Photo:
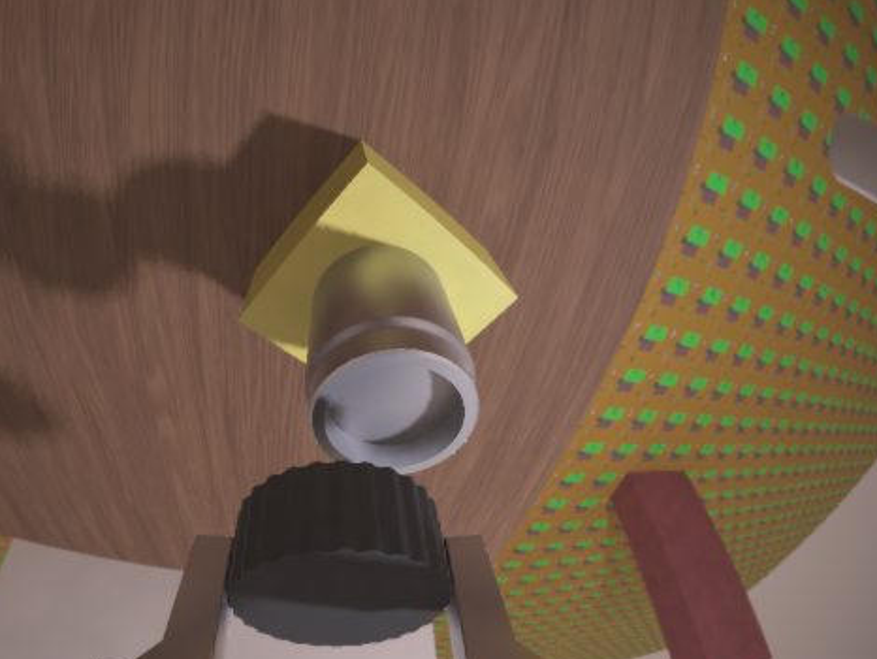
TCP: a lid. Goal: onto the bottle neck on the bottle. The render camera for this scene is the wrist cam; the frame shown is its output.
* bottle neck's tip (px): (395, 422)
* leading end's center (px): (337, 528)
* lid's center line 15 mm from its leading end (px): (339, 580)
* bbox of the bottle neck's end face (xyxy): [312, 354, 476, 475]
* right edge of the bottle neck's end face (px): (475, 416)
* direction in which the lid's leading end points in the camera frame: [-0.02, -0.60, 0.80]
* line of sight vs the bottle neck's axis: 44°
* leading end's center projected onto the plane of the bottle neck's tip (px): (338, 462)
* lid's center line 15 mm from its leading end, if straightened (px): (337, 581)
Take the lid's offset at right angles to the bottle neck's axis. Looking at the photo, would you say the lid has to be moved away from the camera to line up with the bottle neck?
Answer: No
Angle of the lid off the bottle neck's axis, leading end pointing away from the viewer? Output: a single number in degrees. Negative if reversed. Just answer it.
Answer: 2
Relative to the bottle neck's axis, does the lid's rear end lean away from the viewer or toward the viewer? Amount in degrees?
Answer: 2° toward
